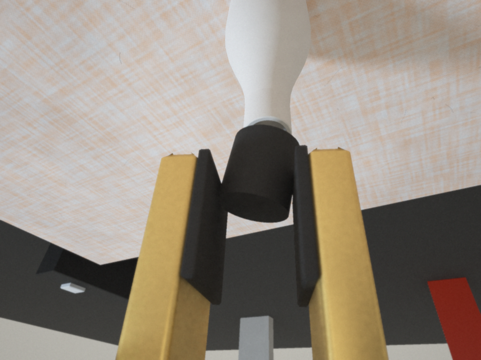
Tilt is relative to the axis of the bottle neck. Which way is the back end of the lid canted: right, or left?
It's canted left.
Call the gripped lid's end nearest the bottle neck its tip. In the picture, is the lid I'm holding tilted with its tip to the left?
No
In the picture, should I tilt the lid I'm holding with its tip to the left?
Yes
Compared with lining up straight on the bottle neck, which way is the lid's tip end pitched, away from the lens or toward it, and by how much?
Toward the lens, 10°
